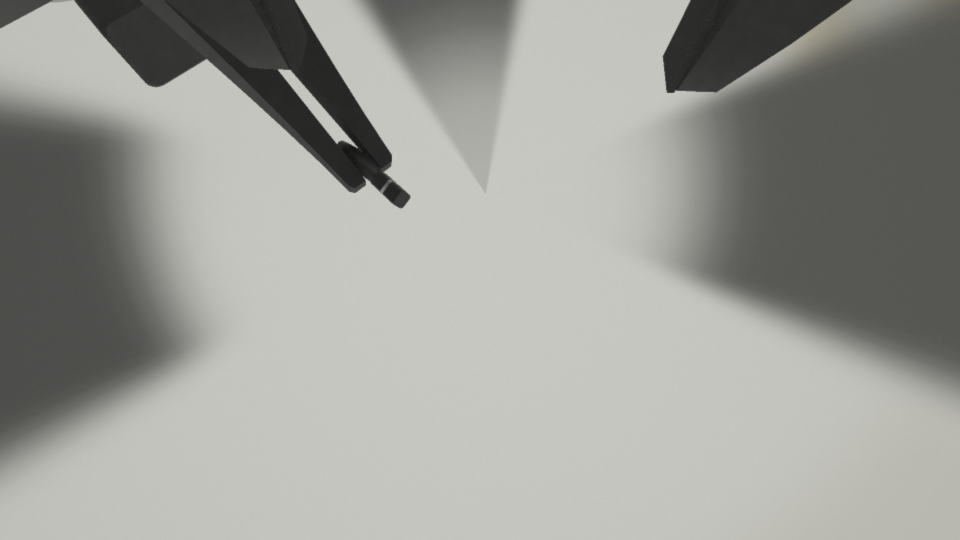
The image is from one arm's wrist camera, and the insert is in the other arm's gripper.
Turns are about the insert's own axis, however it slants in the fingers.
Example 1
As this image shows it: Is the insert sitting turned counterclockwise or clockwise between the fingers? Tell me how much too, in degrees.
Counterclockwise, 23°

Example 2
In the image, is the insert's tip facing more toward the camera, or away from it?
Toward

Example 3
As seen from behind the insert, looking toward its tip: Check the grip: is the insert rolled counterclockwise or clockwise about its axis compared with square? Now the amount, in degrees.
Clockwise, 23°

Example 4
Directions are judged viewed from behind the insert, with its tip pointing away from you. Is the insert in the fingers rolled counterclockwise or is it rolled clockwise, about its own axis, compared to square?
Clockwise
